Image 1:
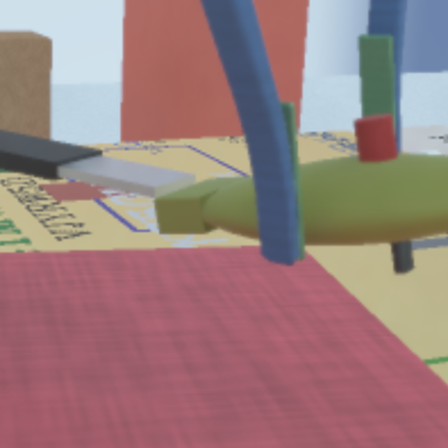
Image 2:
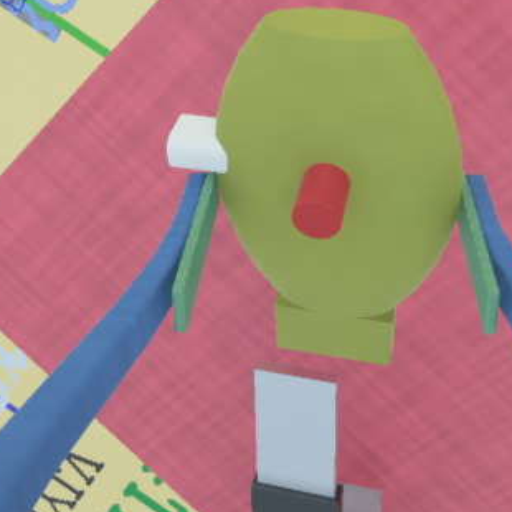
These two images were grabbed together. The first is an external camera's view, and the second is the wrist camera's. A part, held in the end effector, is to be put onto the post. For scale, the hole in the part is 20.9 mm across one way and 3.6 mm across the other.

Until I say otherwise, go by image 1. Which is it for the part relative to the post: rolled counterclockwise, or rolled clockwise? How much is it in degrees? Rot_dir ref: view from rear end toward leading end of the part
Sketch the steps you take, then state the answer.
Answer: Across its leading end, its midline runs from (182, 188) to (188, 222)
Matched to the post, that would run from (182, 187) to (187, 222)
So it's rolled about 2° counterclockwise
Answer: Counterclockwise, 2°

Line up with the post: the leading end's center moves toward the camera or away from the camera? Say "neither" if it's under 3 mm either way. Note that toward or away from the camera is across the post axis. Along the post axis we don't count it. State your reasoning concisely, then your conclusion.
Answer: Image 1: leading end at (185, 205), post at (175, 186)
Image 2: leading end at (336, 338), post at (296, 371)
Let g be the gap along the axis, d the offset away from image 1's camera, and s the offset downward in image 1
s ≈ 4.8 mm
In image 1 it looks 3.8 mm out along the axis: 0.84 g + 0.55 d - 0.01 s = 3.8
In image 2 it looks 9.7 mm across the axis (right is positive): -0.83 d + 0.55 s = 9.7
Solving: g = 10.2 mm, d = -8.5 mm
Answer: Away

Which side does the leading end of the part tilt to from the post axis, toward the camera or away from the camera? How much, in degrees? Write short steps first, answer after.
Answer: If it were straight, the part would be seen about 58° from end-on
It's seen about 52° from end-on
Its rear end leans 58 - 52 = 6° toward the camera, so its leading end points away from the camera
Answer: Away, 6°

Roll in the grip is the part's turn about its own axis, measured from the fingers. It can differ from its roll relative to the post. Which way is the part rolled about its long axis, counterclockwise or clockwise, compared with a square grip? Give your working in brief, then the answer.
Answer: Across its leading end, its midline runs from (182, 188) to (188, 222)
Square in the fingers, that would run from (180, 189) to (190, 221)
So it's rolled about 10° clockwise
Answer: Clockwise

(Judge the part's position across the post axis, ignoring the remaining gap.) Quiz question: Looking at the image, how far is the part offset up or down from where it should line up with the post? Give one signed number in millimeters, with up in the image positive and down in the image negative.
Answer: -4.8 mm

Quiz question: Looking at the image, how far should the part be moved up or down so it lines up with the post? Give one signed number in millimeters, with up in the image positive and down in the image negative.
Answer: +4.8 mm

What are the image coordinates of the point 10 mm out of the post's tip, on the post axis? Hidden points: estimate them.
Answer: (204, 192)

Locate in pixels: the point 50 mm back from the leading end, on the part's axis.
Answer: (346, 199)

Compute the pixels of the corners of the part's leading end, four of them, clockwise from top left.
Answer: (152, 199), (210, 177), (215, 211), (158, 234)

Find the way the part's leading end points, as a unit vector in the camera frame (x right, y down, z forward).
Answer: [-0.76, 0.04, 0.65]

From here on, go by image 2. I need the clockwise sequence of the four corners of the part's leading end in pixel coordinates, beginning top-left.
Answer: (286, 312), (394, 329), (390, 366), (276, 347)

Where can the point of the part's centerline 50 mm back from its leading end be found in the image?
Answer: (335, 186)

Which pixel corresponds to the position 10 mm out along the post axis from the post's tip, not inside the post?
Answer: (296, 338)

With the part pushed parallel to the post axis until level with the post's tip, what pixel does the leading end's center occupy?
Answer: (336, 372)

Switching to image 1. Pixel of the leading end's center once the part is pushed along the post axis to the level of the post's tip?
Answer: (156, 198)
